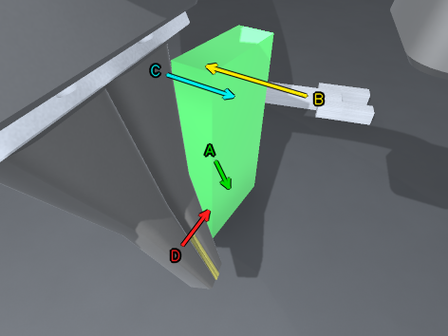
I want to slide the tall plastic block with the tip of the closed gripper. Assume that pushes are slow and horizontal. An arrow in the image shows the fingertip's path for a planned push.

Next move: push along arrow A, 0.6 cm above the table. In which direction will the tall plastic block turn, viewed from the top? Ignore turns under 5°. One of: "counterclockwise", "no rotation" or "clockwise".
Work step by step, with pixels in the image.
The push goes from (216, 161) to (228, 187).
In the image, it goes mostly down.
The center of mass is at (224, 140). Projected to the push's height, it's at (222, 199).
The push's line passes right of the center of mass.
Pushing down, right of the center of mass, turns it clockwise.
Answer: clockwise
